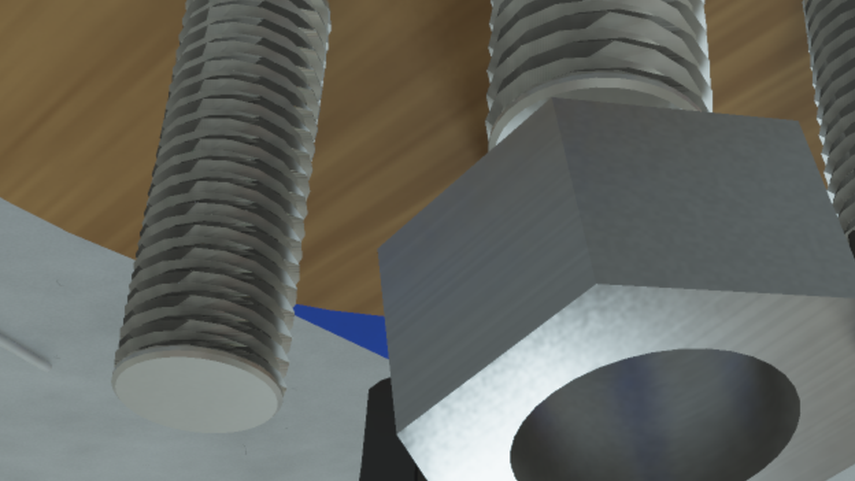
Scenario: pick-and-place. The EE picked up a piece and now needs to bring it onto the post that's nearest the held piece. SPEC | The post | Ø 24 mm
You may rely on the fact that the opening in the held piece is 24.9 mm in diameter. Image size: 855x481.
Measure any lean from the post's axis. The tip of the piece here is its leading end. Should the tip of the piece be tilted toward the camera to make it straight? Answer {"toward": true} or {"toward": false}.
{"toward": true}
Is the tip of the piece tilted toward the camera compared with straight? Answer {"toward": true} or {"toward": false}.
{"toward": false}
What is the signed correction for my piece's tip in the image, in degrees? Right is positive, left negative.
10°
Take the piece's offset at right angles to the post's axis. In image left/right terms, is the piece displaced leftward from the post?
No
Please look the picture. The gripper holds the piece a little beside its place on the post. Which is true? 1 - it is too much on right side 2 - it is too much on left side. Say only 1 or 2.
1
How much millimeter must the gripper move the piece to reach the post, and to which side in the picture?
1 mm to the left
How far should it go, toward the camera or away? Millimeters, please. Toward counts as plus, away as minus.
-4 mm
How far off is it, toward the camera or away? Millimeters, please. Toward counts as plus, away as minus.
+4 mm
